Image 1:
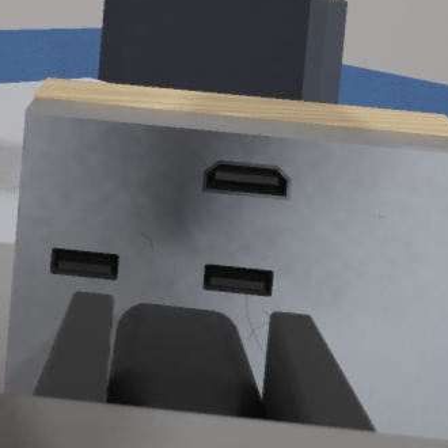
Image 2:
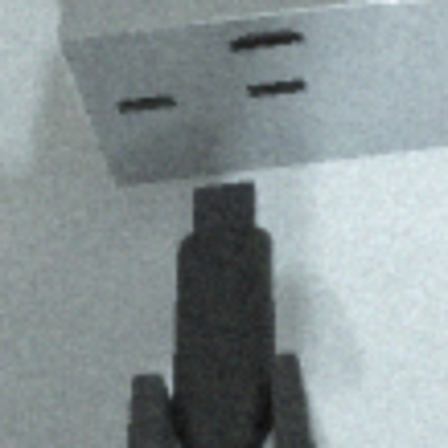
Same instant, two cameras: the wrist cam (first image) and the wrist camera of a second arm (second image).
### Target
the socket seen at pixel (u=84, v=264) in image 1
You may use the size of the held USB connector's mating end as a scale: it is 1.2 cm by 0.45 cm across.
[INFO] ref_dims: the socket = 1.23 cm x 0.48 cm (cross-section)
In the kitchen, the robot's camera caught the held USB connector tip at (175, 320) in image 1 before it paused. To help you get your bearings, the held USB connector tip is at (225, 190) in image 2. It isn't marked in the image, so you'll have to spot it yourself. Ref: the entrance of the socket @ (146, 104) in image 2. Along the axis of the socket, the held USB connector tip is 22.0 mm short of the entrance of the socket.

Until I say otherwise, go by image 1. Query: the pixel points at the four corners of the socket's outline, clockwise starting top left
(51, 247), (119, 254), (117, 280), (49, 273)
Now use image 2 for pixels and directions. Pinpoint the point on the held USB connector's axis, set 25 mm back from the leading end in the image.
(225, 303)
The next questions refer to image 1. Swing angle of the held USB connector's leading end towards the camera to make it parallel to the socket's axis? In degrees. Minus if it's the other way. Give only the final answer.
10
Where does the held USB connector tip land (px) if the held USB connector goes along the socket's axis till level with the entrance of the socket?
(176, 271)
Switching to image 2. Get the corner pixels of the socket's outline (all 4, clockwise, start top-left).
(115, 101), (173, 94), (177, 106), (119, 113)
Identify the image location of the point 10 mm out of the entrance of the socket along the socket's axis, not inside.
(144, 147)
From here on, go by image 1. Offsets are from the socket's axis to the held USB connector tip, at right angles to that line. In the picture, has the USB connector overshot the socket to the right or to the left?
It has overshot to the right.
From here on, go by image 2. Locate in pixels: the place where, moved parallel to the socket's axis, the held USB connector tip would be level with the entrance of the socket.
(224, 93)
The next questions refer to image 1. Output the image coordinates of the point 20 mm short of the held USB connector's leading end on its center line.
(179, 353)
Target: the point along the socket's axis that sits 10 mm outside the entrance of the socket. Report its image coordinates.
(78, 284)
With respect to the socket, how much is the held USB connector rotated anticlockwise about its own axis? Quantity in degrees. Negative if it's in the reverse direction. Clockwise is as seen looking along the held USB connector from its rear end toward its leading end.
0
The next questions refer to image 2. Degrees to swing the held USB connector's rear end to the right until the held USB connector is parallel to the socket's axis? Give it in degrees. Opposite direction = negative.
1
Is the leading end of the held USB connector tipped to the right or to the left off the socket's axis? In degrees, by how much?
1° right
